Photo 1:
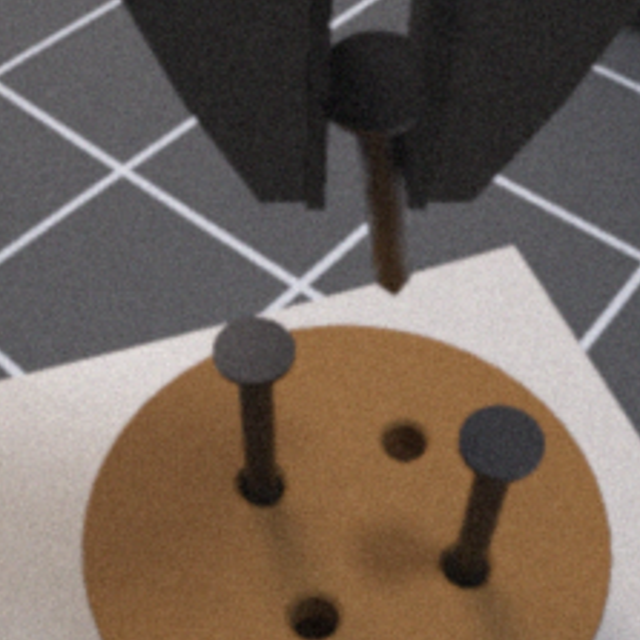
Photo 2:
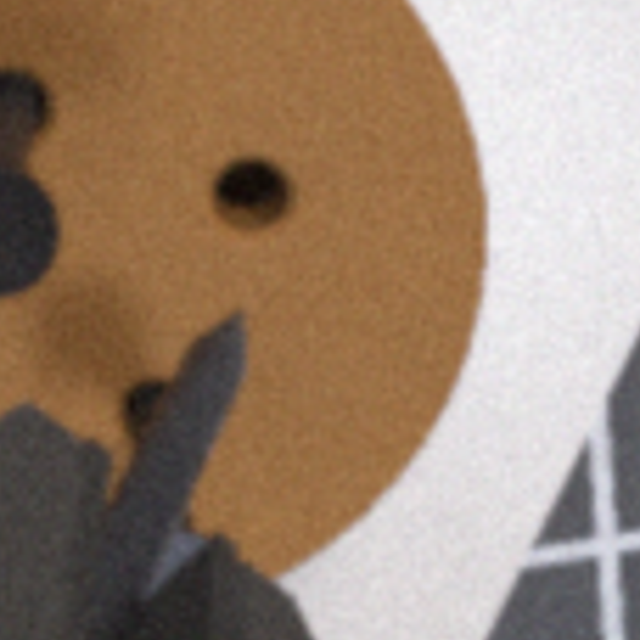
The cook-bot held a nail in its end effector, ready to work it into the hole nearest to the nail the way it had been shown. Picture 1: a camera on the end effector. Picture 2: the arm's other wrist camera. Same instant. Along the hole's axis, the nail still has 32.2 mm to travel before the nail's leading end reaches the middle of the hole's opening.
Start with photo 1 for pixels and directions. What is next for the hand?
Swing the nail's back end 3° to the right and 20° further from the camera, pivoting on its tip. Shift the nail 3.6 mm to the right. Then slide it straight in.
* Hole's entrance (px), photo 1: (405, 441)
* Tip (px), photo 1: (394, 294)
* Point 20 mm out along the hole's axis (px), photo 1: (416, 355)
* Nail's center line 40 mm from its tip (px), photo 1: (378, 121)
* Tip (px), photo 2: (240, 312)
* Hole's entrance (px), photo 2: (250, 199)
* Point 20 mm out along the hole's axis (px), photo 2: (268, 282)
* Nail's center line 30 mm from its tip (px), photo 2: (111, 582)
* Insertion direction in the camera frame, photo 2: [-0.08, -0.40, 0.91]
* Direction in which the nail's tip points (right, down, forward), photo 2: [0.22, -0.55, 0.81]
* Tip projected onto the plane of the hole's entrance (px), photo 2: (216, 172)
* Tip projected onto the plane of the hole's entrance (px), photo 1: (379, 442)
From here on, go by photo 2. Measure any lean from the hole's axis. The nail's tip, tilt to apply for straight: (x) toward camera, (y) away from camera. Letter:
y
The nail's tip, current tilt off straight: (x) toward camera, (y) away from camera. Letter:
x
